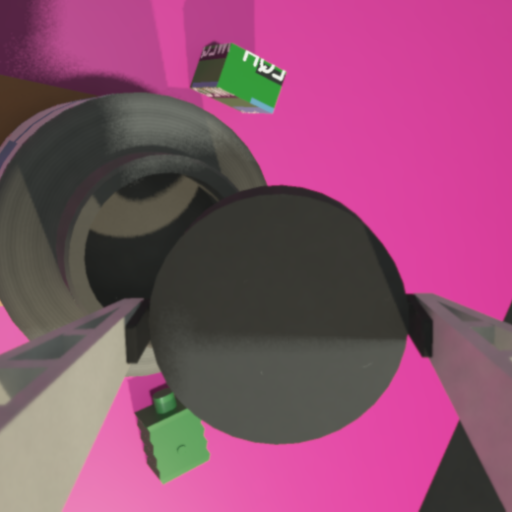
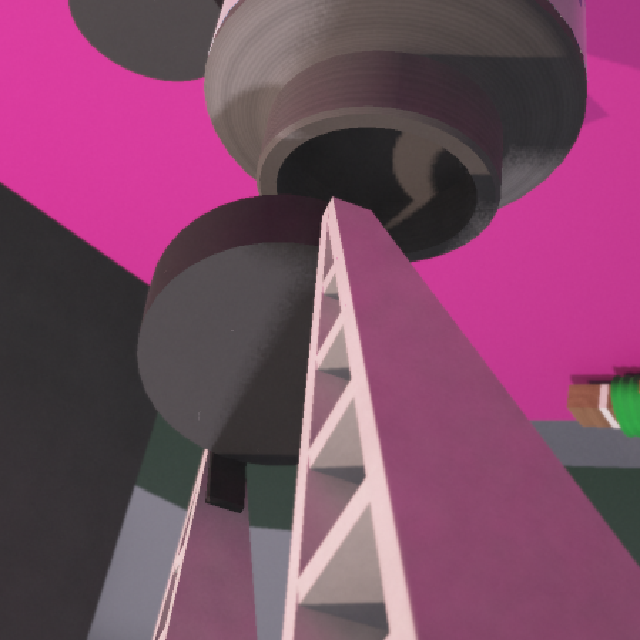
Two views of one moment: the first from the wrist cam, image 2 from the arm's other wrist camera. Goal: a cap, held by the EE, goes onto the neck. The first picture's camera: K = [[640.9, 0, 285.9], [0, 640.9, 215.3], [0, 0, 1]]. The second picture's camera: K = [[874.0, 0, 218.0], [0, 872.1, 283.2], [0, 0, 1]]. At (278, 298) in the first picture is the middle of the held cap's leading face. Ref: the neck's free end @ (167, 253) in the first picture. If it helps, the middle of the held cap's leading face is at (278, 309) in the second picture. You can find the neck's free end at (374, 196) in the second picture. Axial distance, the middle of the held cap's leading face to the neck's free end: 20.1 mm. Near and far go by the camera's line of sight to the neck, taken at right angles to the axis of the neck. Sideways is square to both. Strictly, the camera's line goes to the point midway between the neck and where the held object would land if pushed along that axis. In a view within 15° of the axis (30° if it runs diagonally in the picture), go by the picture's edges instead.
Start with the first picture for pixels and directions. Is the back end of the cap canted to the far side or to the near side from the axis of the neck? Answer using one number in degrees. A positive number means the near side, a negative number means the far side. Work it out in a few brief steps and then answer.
Leading end at (278, 298)
10 mm back along its center line: (279, 311)
If it were straight, that would be at (298, 309)
The difference has a component of 13.2 px to the near side
At about 3.81 px/mm, that's 13.2 / 3.81 = 3.5 mm
Its back end leans asin(3.5 / 10) = 20° that way, so its leading end points to the far side
Answer: 20
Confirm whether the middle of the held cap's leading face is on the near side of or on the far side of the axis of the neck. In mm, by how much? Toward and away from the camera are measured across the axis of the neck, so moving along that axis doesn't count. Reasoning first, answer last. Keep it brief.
The first picture: leading end at (278, 298), neck at (167, 253)
The second picture: leading end at (278, 309), neck at (374, 196)
Let g be the gap along the axis, d the offset away from the first picture's camera, and s the offset downward in the first picture
s ≈ -4.5 mm
In the first picture it looks 28.0 mm out along the axis: 0.33 g + 0.94 d + 0.04 s = 28.0
In the second picture it looks 25.9 mm out along the axis: 0.78 g + 0.35 d - 0.52 s = 25.9
Solving: g = 19.9 mm, d = 23.0 mm
Answer: 23.0 mm to the far side
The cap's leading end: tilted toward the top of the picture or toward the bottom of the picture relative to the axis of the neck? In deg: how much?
15° up
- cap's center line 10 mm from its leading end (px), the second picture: (278, 337)
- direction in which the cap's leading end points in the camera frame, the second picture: [0.06, -0.55, 0.83]
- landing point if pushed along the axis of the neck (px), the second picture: (293, 233)
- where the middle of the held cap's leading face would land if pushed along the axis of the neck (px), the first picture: (246, 280)
